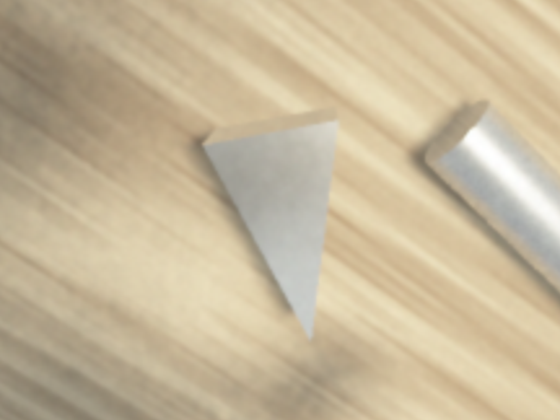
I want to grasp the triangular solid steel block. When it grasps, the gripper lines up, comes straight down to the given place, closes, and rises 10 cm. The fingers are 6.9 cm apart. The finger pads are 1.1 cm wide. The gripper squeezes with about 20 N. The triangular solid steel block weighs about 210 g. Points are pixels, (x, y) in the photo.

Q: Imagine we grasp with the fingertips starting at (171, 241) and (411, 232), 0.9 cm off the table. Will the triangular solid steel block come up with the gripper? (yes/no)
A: yes
